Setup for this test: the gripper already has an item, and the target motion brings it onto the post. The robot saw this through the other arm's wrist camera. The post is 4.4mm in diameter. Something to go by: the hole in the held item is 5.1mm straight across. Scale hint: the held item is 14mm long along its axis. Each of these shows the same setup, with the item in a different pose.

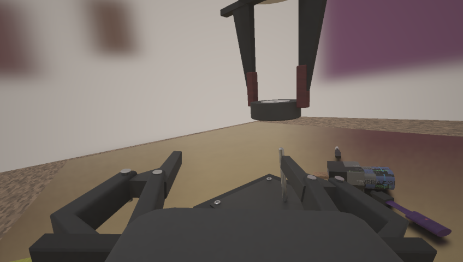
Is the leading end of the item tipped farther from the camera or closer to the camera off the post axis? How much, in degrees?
1.8° farther
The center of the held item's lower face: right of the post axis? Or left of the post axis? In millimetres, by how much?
3 mm left
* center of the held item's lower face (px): [275, 117]
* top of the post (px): [281, 147]
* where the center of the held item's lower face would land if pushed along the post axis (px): [277, 145]

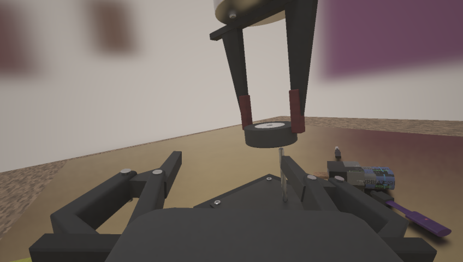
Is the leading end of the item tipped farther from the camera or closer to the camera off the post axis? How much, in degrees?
0.0°
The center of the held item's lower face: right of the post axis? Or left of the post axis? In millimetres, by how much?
8 mm left
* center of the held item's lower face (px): [270, 141]
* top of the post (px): [281, 147]
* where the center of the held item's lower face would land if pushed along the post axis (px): [271, 149]

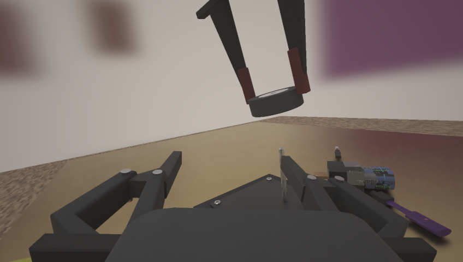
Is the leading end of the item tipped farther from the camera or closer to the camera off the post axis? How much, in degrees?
4.9° farther
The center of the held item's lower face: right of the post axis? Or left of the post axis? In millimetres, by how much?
1 mm left
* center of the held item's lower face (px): [277, 109]
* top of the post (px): [281, 147]
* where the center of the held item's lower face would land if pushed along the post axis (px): [280, 148]

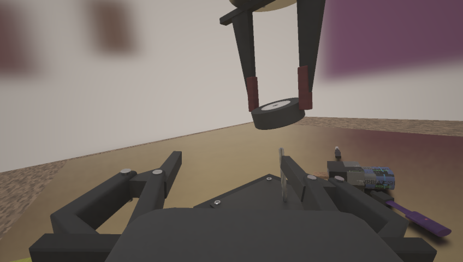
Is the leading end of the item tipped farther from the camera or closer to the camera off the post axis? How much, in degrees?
6.8° farther
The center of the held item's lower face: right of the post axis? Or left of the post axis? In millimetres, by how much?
0 mm
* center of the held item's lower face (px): [279, 120]
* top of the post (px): [281, 147]
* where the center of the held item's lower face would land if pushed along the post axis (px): [281, 146]

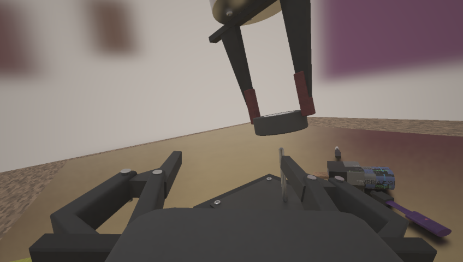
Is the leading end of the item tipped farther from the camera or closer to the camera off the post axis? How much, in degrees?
3.5° closer
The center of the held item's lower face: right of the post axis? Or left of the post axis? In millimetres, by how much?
1 mm right
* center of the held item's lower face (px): [281, 130]
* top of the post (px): [281, 147]
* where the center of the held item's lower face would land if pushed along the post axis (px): [282, 148]

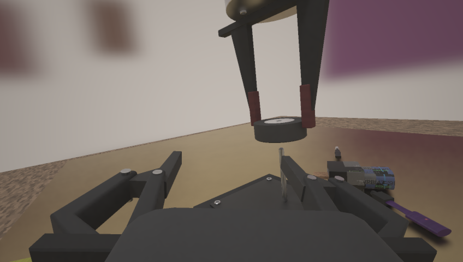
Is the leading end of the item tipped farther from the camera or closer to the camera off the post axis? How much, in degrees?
0.0°
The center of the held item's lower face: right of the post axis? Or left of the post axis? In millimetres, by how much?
0 mm
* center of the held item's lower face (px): [280, 136]
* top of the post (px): [281, 147]
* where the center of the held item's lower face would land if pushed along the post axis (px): [281, 147]
